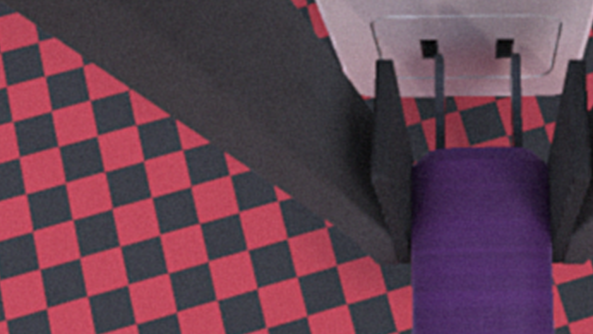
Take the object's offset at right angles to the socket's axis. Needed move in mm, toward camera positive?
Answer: -1.2 mm

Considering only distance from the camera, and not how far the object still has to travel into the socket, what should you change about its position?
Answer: Move it farther from the camera

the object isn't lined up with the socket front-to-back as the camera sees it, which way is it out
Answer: forward, toward the camera

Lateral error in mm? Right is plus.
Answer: 1.7 mm

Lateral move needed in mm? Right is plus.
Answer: -1.7 mm

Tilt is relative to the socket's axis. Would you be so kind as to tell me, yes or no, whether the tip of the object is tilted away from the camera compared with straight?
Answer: No

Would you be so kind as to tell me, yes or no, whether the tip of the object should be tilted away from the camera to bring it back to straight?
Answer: Yes

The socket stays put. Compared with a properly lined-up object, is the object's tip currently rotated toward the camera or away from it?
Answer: The tip is rotated 6° toward the camera.
